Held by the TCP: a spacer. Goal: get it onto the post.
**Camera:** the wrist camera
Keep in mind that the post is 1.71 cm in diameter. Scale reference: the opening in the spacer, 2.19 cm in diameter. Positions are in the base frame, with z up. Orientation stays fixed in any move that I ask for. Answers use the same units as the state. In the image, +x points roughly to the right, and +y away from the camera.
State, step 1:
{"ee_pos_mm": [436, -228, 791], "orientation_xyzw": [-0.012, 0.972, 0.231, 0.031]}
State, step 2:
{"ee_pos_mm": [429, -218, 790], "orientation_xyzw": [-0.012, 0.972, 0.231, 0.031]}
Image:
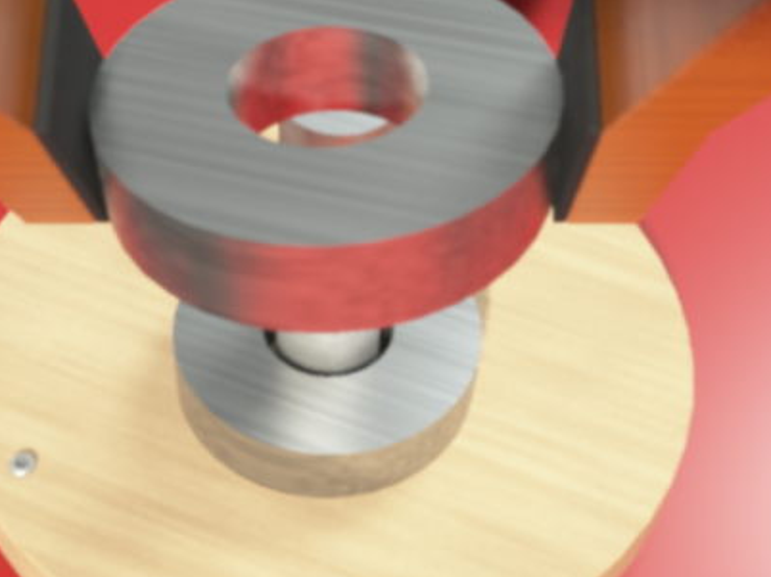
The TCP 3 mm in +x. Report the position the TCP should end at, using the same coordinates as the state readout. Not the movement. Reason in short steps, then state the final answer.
Now at [429, -218, 790]
Move by [3, 0, 0]
x: 429 + 3 = 432
y: -218 + 0 = -218
z: 790 + 0 = 790
=> [432, -218, 790]
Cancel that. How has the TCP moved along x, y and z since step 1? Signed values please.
[-7, 10, -1]
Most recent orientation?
[-0.012, 0.972, 0.231, 0.031]
